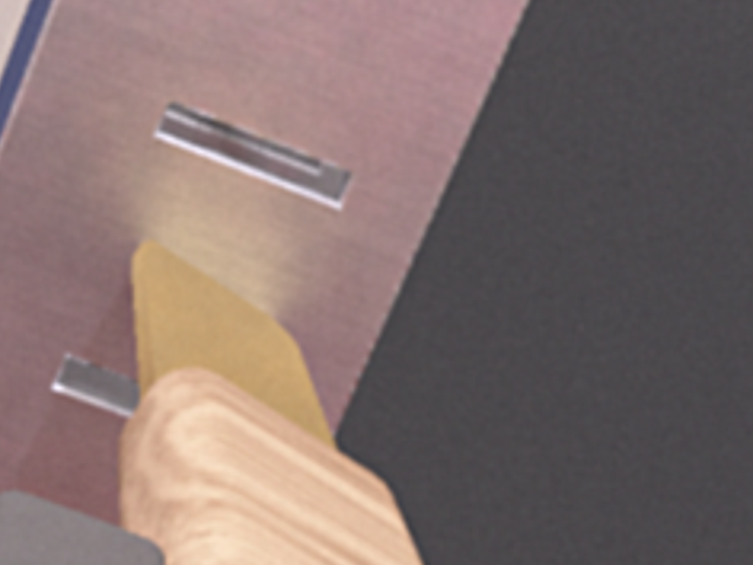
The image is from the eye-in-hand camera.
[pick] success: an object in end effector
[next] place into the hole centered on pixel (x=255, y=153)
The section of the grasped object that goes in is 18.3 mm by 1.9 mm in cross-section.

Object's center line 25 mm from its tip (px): (225, 346)
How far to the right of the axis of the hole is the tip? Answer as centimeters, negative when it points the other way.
-0.43
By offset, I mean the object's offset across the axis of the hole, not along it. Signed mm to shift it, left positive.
-4.3 mm
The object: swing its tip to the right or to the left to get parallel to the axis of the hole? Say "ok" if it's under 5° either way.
ok
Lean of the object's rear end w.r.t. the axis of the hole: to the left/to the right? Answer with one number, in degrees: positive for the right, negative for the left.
0.2
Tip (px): (210, 282)
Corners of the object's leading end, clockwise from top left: (152, 239), (272, 317), (267, 325), (147, 246)
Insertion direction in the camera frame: [0.00, -0.27, 0.96]
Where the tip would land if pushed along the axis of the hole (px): (210, 282)
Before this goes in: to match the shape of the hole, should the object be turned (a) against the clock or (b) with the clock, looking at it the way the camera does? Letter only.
a
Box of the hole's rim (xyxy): [158, 102, 352, 204]
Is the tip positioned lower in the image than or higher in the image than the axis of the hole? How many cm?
Lower, 1.32 cm
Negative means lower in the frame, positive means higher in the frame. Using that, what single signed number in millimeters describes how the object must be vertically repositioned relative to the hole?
+13.2 mm
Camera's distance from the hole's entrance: 18.9 cm
